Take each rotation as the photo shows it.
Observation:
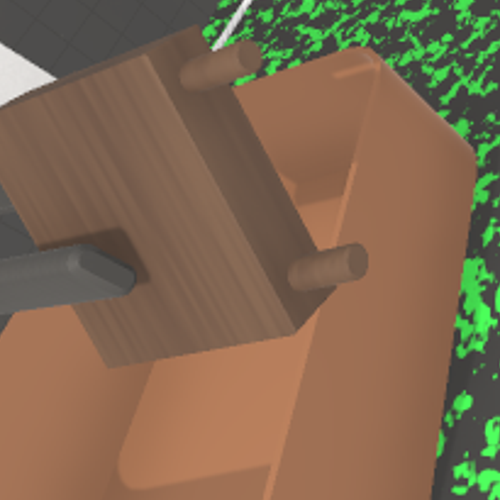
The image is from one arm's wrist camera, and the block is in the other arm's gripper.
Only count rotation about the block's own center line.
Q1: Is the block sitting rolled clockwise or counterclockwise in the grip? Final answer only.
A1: clockwise
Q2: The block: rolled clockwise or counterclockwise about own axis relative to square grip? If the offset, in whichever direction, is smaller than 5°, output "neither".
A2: clockwise
